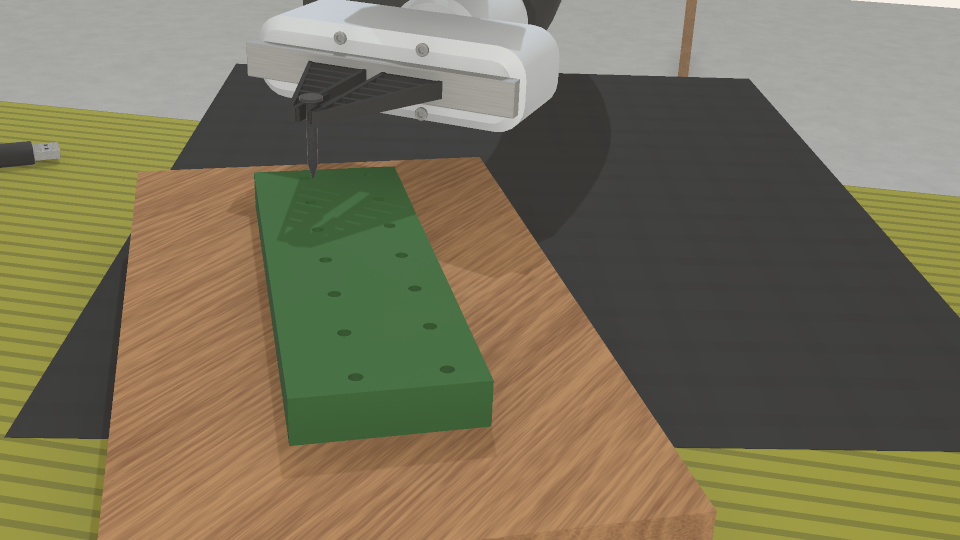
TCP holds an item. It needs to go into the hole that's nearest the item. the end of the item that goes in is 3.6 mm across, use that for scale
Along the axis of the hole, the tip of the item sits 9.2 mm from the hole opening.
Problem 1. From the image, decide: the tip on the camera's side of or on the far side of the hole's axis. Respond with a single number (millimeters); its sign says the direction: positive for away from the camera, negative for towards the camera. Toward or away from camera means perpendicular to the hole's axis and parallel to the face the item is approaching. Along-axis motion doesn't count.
-1
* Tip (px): (313, 178)
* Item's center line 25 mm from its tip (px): (311, 108)
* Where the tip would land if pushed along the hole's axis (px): (313, 203)
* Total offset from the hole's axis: 1 mm
